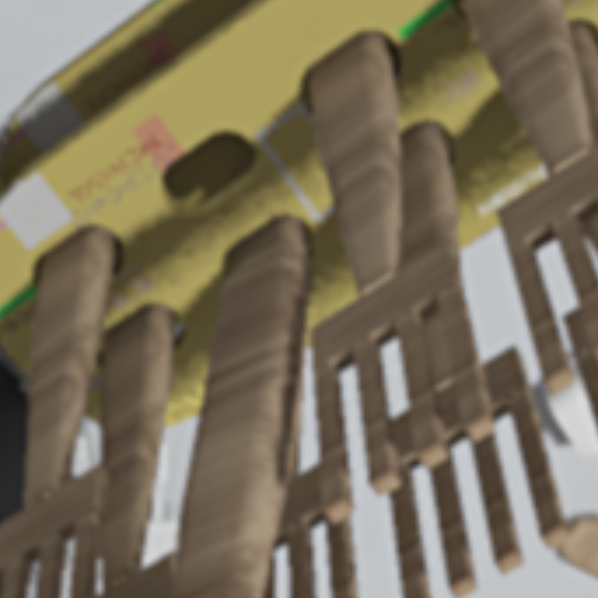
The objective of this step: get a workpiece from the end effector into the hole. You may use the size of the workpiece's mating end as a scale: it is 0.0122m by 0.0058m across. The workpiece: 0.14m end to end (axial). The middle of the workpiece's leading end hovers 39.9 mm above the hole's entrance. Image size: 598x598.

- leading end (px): (270, 262)
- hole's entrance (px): (209, 173)
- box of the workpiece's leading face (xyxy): [244, 243, 297, 280]
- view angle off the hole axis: 23 deg
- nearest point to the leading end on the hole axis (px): (207, 299)
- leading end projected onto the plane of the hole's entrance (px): (265, 139)
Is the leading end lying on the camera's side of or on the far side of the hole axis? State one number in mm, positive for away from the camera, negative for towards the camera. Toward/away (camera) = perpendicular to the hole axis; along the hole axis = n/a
-5.0
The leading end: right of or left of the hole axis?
right
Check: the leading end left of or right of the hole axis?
right
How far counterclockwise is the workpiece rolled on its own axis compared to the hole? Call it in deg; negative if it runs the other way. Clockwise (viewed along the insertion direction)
-4
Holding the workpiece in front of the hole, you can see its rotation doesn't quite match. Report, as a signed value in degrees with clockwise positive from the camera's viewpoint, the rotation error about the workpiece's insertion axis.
+4 degrees
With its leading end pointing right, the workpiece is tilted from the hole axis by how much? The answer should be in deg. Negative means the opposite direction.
6
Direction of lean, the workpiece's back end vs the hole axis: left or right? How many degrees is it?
left, 6 deg
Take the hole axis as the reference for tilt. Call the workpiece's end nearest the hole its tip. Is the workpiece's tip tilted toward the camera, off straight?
Yes.
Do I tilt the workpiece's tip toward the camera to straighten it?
No.
